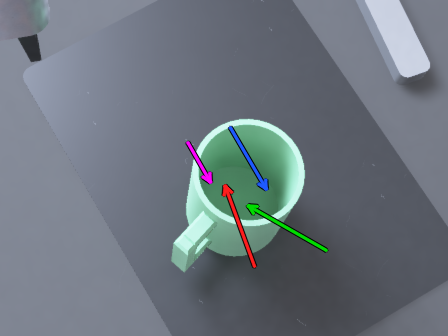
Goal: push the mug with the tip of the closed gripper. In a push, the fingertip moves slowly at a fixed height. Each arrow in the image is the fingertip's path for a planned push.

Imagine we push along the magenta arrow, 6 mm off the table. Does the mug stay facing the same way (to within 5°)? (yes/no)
yes
